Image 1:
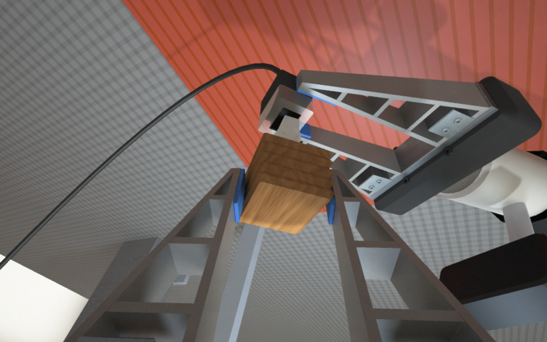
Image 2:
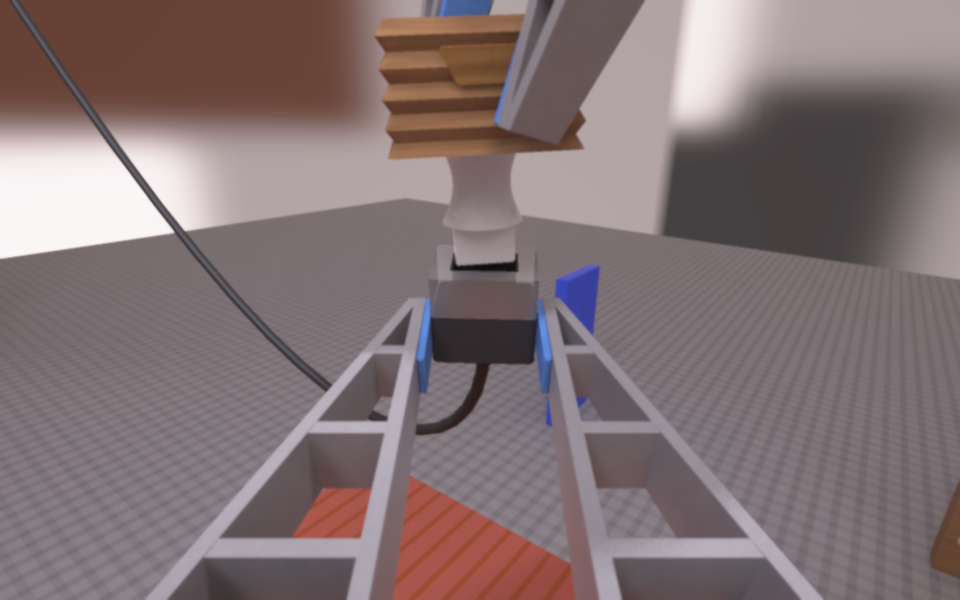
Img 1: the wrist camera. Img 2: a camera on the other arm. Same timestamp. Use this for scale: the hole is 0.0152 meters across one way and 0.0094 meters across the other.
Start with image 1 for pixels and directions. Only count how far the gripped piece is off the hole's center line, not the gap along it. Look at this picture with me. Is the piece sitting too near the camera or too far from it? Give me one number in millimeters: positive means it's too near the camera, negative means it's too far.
-1 mm

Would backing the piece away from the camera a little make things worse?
Yes

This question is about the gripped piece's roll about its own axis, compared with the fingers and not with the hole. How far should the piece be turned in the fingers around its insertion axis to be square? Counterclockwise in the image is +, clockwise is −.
20°

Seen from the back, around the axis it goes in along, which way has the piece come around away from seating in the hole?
Counterclockwise

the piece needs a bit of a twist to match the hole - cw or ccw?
cw

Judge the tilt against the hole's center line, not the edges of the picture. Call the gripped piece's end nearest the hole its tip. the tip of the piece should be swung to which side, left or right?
left

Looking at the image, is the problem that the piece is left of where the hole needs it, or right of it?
It's right of it.

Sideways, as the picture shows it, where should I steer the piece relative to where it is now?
Further left

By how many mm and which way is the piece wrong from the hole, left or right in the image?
1 mm right
